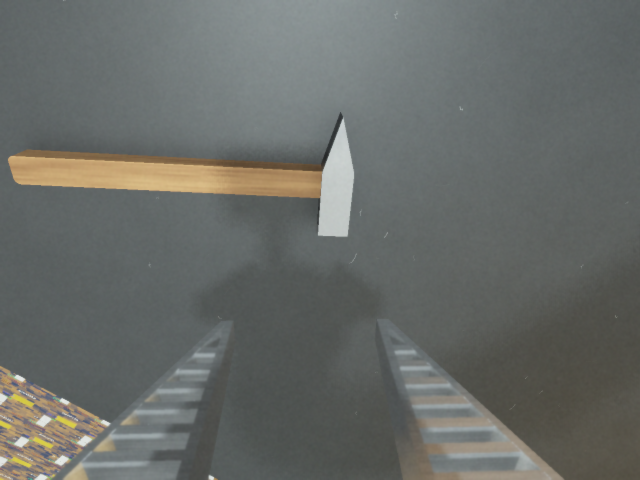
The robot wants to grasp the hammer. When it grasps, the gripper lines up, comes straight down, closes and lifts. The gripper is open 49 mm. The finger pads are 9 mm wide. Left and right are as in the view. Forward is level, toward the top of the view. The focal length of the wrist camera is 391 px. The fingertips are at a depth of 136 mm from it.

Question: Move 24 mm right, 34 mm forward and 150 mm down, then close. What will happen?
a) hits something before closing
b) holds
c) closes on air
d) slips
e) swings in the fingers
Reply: b
